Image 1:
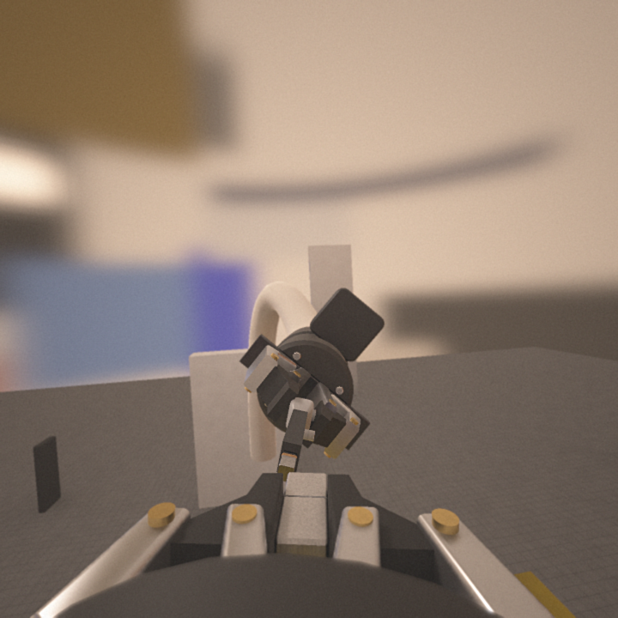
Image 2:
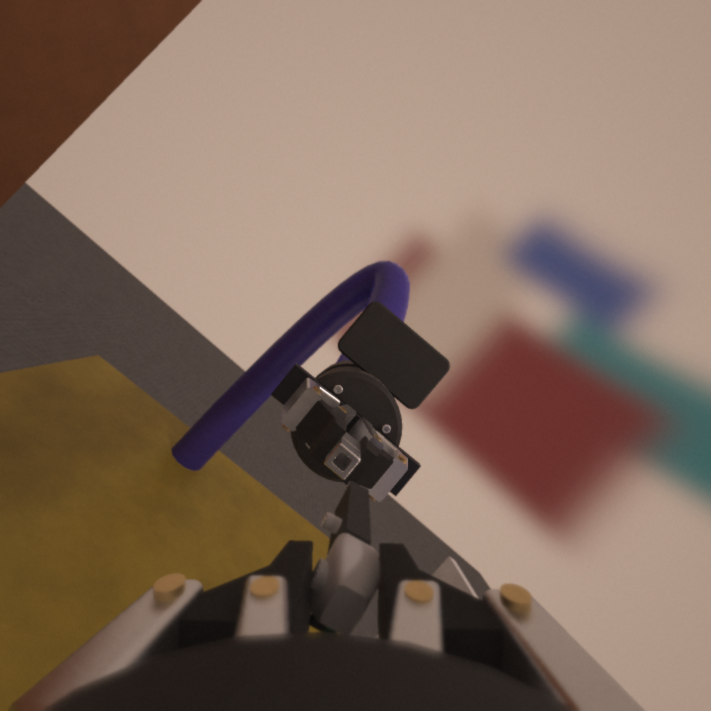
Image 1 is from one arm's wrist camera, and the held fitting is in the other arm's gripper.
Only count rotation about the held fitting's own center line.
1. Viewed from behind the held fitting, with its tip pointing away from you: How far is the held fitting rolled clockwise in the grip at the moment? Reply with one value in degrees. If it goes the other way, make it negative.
+27
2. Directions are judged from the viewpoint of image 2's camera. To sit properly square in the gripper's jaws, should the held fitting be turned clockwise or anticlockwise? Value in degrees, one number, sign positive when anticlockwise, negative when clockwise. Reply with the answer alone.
+27
